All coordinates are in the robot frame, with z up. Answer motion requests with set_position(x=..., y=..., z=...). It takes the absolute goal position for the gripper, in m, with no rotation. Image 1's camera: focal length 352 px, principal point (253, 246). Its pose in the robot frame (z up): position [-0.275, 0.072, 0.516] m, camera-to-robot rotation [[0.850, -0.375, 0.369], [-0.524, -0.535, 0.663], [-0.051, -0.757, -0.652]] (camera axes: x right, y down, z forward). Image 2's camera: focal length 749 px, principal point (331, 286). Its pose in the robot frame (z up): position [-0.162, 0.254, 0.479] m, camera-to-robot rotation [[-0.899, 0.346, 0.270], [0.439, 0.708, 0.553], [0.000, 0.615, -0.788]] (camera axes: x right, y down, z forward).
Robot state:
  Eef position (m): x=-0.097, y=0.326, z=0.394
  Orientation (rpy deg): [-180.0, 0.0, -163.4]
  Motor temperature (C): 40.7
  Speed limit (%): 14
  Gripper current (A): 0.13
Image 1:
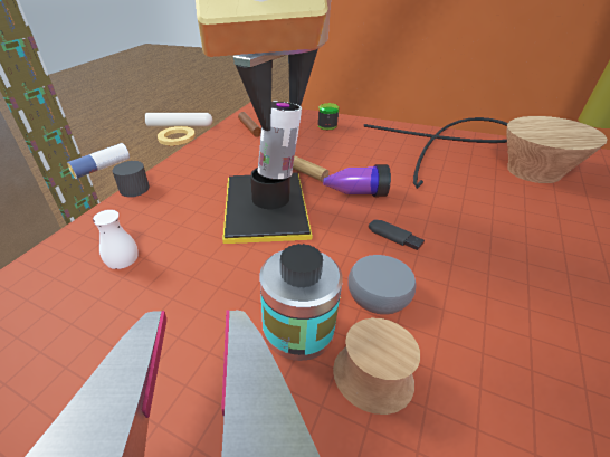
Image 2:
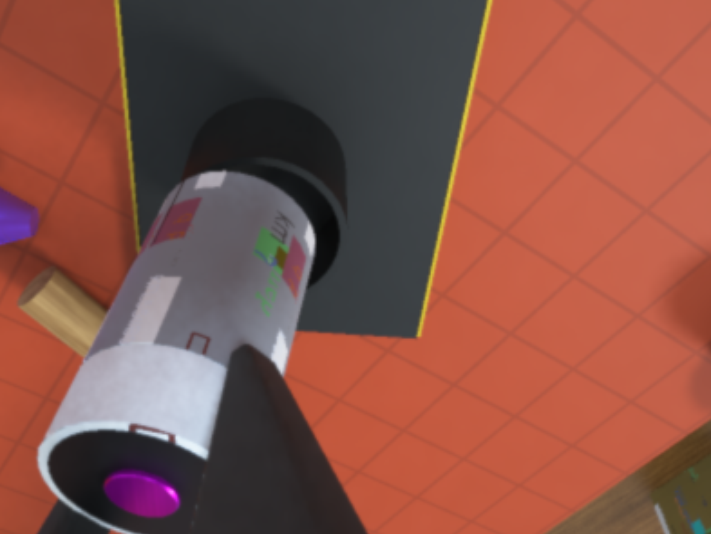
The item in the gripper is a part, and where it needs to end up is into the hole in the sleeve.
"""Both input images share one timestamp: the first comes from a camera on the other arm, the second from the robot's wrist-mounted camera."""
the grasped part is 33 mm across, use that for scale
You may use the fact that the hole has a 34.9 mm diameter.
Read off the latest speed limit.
14%
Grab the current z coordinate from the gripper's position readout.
0.394 m
